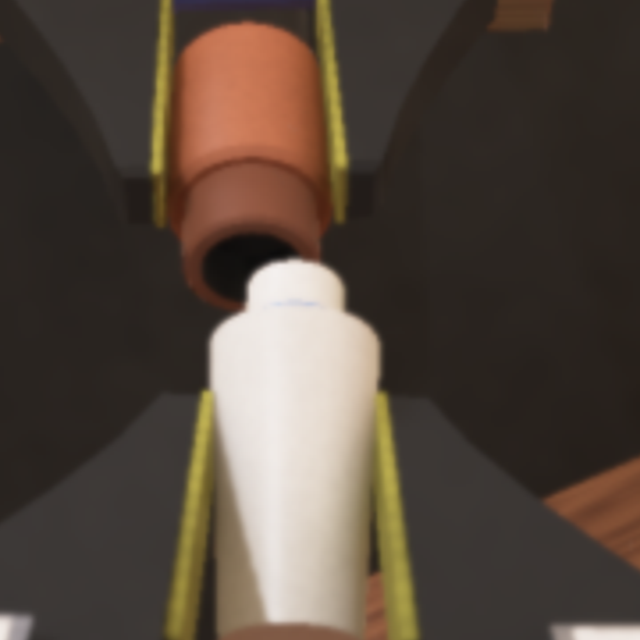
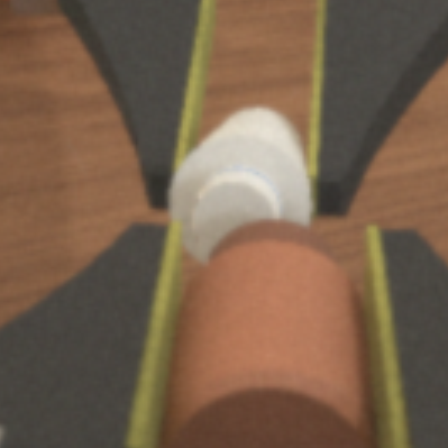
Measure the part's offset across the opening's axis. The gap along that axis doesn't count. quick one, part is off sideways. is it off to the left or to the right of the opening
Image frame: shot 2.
to the left
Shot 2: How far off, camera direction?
2.6 mm too close to the camera.
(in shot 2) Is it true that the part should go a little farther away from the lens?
Yes
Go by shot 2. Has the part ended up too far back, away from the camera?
No
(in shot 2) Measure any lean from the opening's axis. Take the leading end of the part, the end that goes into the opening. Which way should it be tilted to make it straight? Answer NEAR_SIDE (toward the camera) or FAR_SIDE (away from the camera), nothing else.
FAR_SIDE
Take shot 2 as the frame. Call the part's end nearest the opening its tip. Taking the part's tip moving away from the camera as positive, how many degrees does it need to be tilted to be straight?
11°
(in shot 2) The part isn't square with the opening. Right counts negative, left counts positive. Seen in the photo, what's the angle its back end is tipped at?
-3°
